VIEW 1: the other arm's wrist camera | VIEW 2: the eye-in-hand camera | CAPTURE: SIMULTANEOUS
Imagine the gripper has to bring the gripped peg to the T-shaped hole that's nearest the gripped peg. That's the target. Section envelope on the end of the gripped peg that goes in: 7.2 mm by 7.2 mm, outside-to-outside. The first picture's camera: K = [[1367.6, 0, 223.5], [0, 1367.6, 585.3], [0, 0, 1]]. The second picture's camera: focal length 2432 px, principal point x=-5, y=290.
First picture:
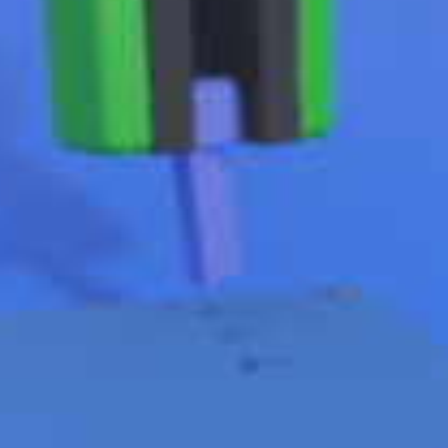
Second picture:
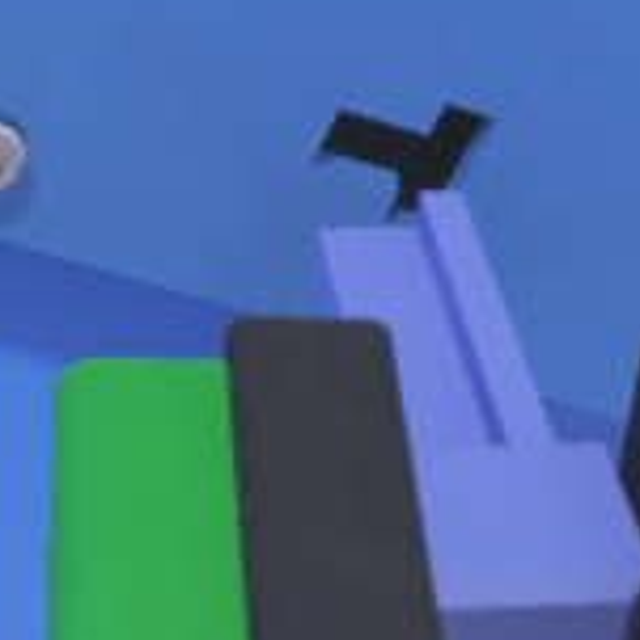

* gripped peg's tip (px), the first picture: x=218, y=280
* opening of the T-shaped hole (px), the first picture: x=222, y=310
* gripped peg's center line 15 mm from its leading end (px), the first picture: x=205, y=185
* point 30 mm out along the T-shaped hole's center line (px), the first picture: x=214, y=114
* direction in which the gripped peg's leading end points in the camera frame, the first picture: [0.13, 0.90, 0.41]
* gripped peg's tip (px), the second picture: x=383, y=248
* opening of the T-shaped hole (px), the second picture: x=395, y=157
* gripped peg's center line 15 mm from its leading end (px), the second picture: x=444, y=435
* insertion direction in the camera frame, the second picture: [0.03, -0.59, 0.80]
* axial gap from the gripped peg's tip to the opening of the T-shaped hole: 4.4 mm
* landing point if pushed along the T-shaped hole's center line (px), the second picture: x=375, y=200
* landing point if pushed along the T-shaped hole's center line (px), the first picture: x=219, y=307

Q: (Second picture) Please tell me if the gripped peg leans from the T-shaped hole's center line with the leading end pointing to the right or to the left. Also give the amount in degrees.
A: 5° left

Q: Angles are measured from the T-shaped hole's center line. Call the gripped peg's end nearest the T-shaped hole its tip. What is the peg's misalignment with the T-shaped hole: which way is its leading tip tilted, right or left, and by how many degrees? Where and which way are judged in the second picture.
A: Left, 5 degrees

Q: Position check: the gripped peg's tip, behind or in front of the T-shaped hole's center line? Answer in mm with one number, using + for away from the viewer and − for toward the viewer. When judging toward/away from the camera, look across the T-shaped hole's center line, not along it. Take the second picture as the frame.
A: 2.5

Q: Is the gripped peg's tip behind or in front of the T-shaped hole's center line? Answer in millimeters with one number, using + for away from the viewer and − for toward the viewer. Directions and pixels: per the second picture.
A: 2.5

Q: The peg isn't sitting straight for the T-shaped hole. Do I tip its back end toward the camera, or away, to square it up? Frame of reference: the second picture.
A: Toward

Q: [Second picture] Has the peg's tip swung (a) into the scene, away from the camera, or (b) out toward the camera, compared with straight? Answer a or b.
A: b

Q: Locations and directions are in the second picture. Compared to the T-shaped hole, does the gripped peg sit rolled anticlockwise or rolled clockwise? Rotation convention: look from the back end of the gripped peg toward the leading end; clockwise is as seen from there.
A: anticlockwise

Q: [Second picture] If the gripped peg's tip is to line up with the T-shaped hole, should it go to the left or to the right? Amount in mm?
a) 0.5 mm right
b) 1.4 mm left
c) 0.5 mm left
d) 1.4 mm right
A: d

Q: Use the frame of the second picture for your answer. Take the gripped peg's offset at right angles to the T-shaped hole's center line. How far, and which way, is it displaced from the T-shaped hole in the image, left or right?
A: 1.4 mm left
